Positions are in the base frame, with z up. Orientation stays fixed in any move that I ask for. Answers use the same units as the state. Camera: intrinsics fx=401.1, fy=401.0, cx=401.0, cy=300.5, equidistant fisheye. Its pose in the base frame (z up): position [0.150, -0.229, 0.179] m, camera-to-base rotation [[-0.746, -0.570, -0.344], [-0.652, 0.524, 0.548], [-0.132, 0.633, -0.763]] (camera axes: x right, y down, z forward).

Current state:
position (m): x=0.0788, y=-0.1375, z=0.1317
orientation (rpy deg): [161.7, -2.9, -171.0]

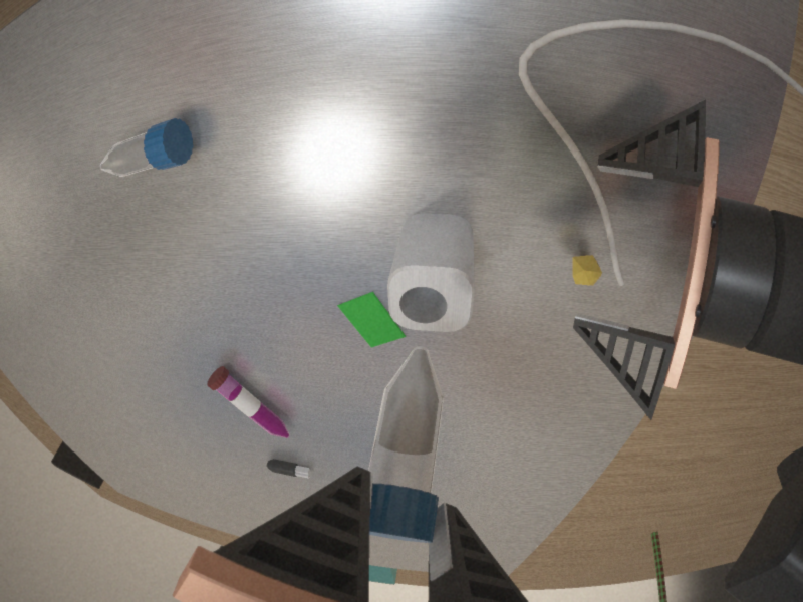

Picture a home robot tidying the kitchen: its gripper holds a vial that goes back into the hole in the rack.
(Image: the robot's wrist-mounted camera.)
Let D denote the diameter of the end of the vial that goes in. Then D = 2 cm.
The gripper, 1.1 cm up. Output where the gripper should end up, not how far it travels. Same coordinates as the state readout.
x=0.0788, y=-0.1375, z=0.1427
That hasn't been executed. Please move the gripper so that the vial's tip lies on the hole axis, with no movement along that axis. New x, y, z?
x=0.0753, y=-0.1305, z=0.1317
